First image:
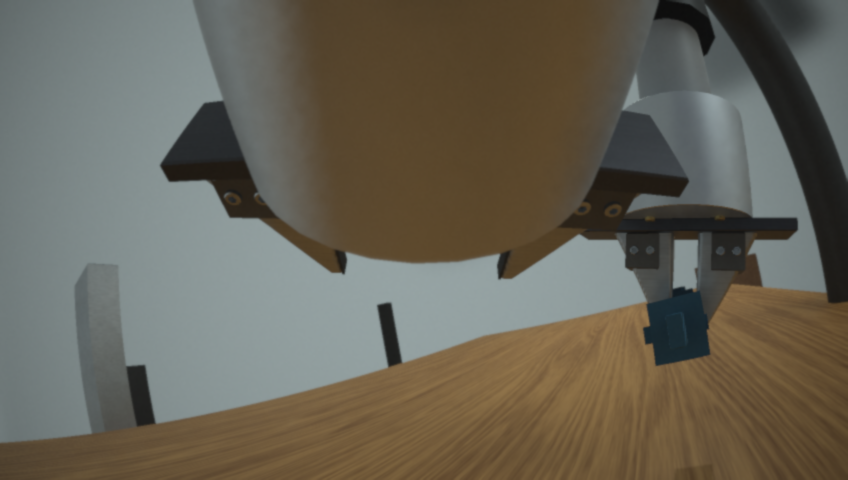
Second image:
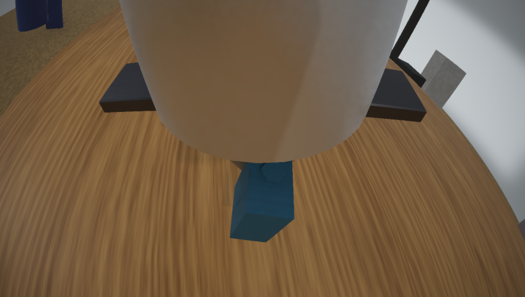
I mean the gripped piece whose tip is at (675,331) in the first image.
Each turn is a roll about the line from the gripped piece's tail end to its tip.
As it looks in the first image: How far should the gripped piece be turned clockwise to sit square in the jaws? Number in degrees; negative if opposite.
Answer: 16

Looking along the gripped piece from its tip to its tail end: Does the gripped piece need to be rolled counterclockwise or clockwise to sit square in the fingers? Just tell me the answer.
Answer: clockwise

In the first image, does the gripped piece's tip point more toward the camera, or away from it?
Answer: toward

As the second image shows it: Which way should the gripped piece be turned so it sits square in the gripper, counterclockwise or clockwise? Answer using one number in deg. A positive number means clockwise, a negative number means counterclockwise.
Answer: -16

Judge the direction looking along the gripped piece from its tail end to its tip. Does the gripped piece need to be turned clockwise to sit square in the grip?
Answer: no
